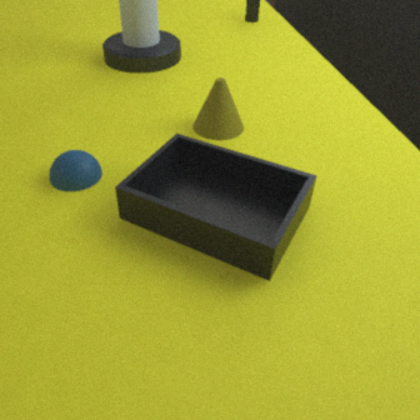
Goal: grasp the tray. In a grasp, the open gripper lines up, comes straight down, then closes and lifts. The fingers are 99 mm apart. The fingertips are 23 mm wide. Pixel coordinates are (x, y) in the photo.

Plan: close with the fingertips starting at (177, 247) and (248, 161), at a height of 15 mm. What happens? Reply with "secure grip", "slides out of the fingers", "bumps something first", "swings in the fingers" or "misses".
secure grip
